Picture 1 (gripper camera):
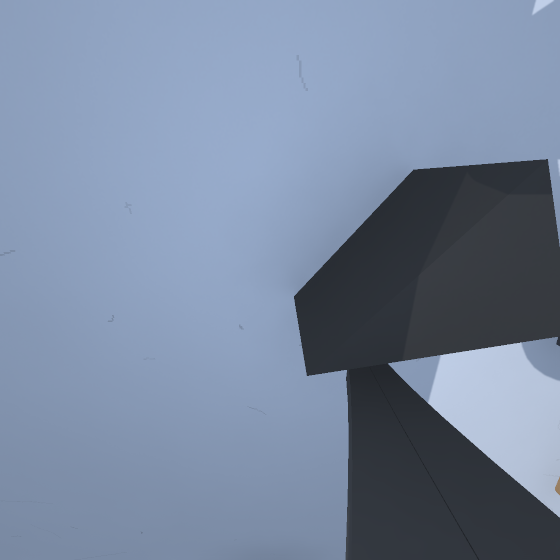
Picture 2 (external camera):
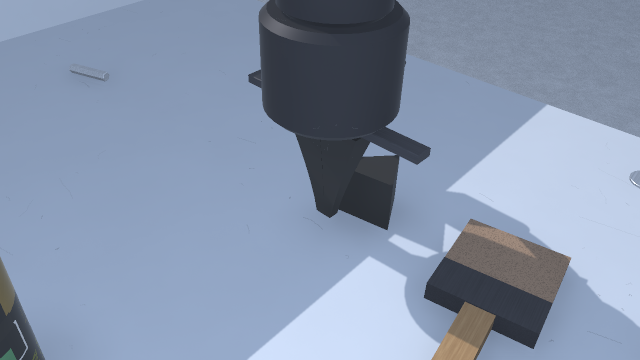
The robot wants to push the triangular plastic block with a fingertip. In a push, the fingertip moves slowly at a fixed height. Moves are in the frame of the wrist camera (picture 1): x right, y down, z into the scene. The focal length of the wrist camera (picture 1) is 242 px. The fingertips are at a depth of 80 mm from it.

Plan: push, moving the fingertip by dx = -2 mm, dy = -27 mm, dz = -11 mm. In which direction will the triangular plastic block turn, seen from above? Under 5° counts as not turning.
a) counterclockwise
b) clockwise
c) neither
b

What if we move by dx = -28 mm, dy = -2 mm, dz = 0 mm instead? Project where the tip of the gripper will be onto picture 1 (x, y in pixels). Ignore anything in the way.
(279, 361)

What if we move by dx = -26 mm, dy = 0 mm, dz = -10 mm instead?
(287, 379)
